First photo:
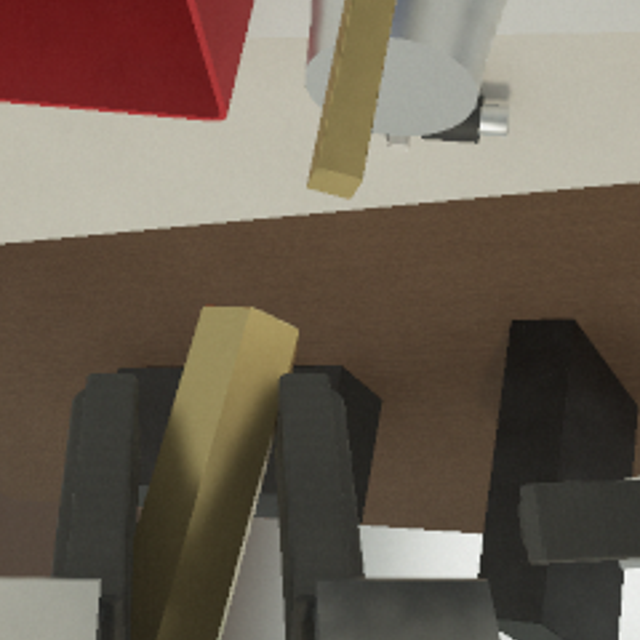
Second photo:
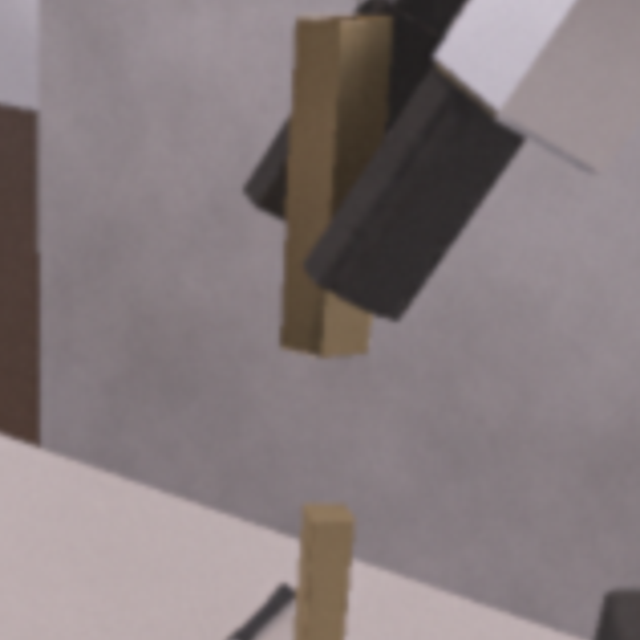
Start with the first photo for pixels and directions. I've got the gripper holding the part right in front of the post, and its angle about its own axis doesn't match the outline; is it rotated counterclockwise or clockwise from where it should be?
It's rotated 11° counterclockwise from where it should be.
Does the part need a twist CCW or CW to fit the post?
It needs an 11° twist CW.
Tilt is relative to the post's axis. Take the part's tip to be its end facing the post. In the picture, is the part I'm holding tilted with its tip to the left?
No
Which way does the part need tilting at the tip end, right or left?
Left
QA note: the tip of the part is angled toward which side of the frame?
Right
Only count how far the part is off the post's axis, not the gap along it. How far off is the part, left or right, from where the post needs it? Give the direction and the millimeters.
6.8 mm left
